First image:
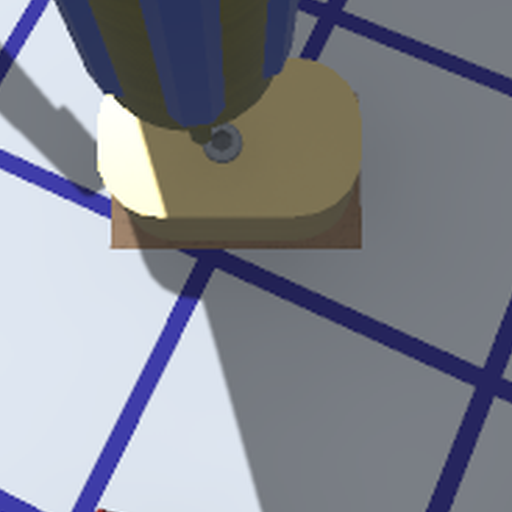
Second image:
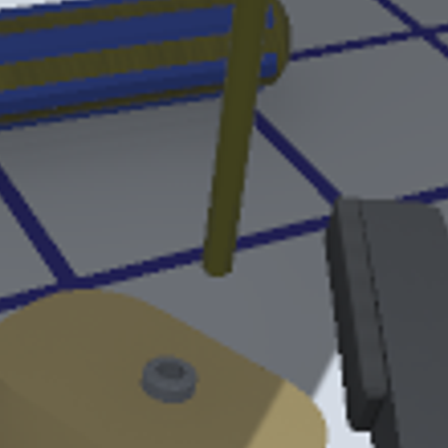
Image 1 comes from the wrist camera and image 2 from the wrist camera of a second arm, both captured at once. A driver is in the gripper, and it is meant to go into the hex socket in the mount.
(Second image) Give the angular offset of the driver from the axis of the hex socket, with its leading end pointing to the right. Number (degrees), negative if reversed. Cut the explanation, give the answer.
1.6
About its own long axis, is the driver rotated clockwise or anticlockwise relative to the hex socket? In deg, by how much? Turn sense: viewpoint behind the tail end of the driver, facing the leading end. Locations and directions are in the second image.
Hard to tell from this view: somewhere between 15.0 degrees clockwise and 15.0 degrees anticlockwise. A closer look or another angle would help.
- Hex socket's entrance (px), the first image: (221, 140)
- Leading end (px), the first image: (201, 134)
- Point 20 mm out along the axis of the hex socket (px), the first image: (214, 110)
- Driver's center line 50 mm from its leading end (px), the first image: (186, 32)
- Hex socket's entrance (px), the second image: (170, 370)
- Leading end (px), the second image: (216, 270)
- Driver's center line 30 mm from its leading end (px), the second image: (248, 25)
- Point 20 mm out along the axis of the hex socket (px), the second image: (194, 227)
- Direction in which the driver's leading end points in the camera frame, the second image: [-0.02, 0.81, 0.59]
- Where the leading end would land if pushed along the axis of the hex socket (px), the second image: (197, 371)
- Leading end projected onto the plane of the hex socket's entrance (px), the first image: (207, 154)
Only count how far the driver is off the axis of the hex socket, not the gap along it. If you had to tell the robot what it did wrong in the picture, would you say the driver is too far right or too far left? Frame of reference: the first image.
I'd say it's too far left.
